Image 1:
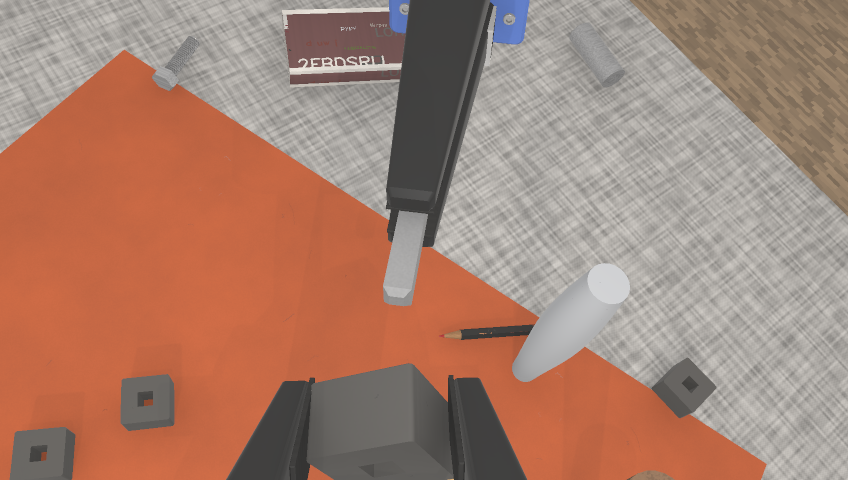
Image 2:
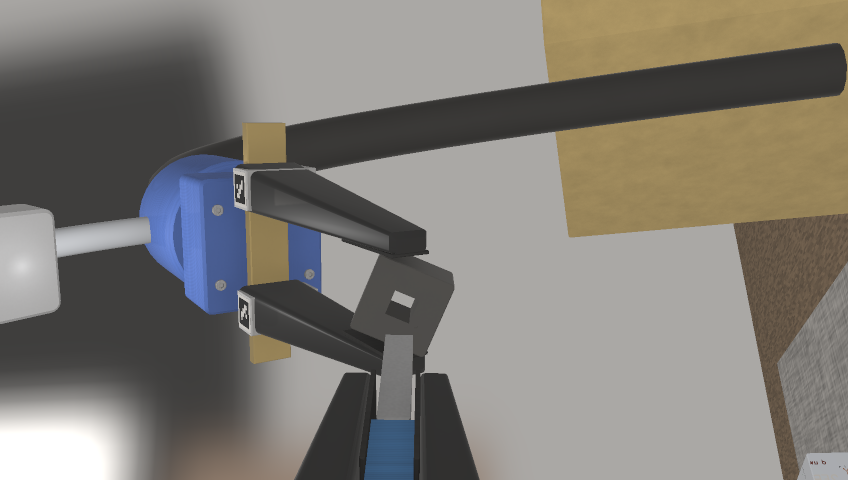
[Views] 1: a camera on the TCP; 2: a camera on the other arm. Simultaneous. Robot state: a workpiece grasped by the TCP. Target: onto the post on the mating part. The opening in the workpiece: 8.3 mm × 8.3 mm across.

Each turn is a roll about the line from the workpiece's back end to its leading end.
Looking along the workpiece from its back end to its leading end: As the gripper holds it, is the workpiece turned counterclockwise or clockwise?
Counterclockwise
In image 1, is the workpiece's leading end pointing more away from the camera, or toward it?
Away
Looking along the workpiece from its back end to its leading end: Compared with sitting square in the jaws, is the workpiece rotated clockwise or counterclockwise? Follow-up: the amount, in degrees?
22.5° counterclockwise
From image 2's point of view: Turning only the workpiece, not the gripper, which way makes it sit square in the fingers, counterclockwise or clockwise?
Counterclockwise
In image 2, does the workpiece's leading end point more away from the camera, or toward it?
Toward
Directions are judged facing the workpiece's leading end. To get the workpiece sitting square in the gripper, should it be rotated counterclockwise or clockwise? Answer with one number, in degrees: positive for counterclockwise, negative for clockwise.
+22.5
